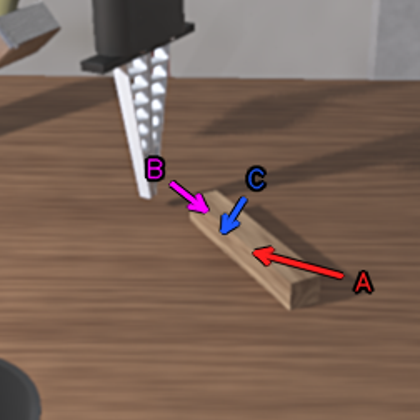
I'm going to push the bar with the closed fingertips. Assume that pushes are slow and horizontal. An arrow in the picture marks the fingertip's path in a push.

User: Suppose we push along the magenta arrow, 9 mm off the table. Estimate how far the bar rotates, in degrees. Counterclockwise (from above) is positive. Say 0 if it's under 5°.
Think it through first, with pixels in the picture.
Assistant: The push goes from (172, 184) to (204, 209).
In the picture, it goes mostly right.
The center of mass is at (249, 245).
The push's line passes through the center of mass.
Pushing right, through the center of mass, slides it with almost no turn.
Answer: 0
